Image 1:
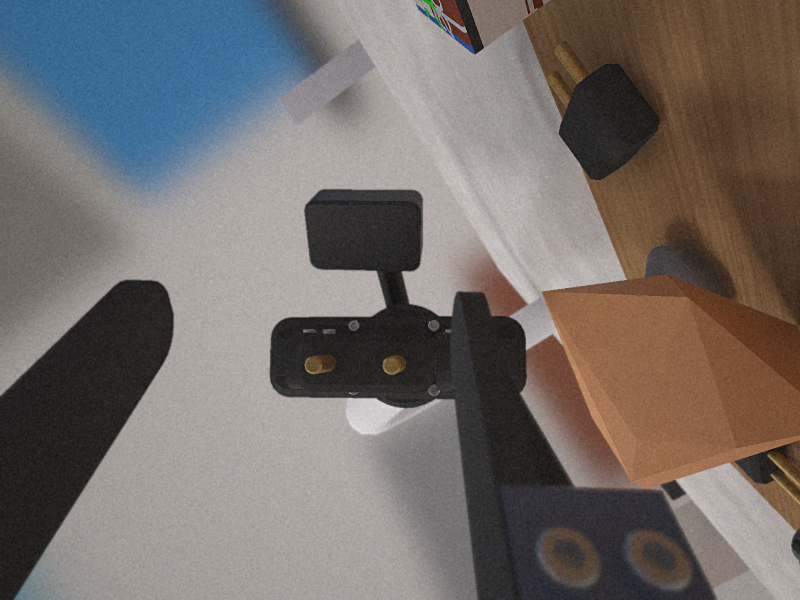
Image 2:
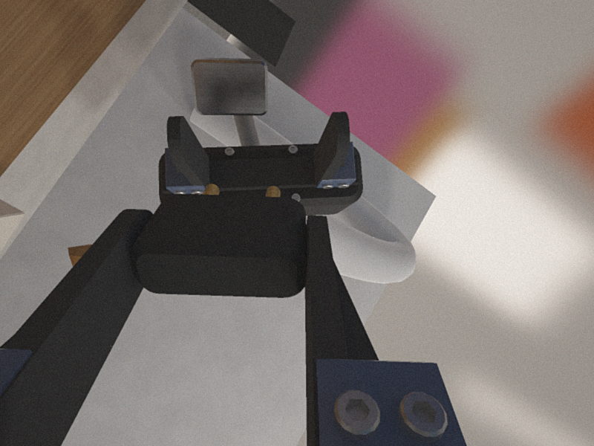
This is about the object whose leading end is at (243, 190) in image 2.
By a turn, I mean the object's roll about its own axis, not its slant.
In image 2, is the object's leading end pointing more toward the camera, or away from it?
Away
